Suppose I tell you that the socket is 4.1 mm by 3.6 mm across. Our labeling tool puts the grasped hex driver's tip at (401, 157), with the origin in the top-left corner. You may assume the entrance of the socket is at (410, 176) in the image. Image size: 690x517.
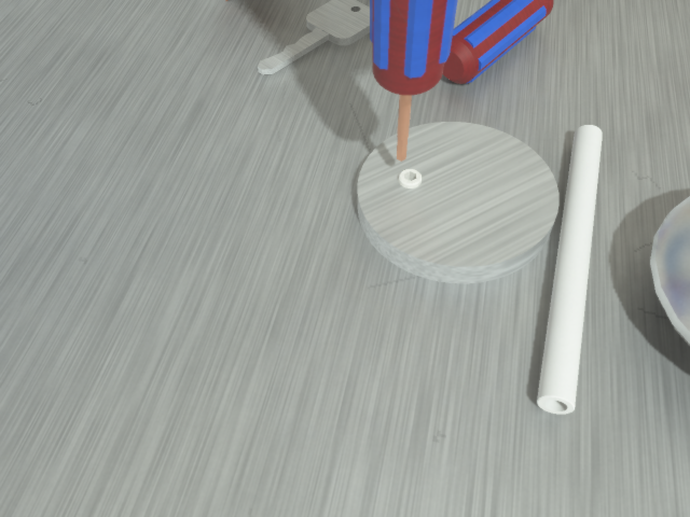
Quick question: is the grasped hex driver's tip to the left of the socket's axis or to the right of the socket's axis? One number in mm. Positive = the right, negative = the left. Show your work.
Tip at (401, 157), socket at (410, 176)
Gap along the axis ≈ 8.0 mm
Pushed straight in, it lands at (400, 176)
Its miss has a component of 10.2 px to the left
Scale that way ≈ 3.29 px/mm
Offset = 10.2 / 3.29 = 3.1 mm
So: -3.1
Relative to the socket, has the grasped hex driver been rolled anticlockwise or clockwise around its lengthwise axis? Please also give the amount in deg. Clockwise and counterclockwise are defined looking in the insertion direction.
Can't tell exactly from this view: somewhere between 9° clockwise and 25° anticlockwise. A closer look or another angle would help.
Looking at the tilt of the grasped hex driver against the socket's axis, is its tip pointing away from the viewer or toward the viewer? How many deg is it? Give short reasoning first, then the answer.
If it were straight, the grasped hex driver would be seen about 47° from end-on
It's seen about 36° from end-on
Its top leans 47 - 36 = 11° toward the viewer, so its tip points away from the viewer
So: 11° away
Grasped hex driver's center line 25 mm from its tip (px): (405, 100)
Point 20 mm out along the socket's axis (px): (414, 125)
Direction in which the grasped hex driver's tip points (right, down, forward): [0.04, 0.44, 0.90]
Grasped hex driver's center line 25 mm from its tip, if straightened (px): (405, 87)
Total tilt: 11°
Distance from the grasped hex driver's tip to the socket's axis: 3.1 mm
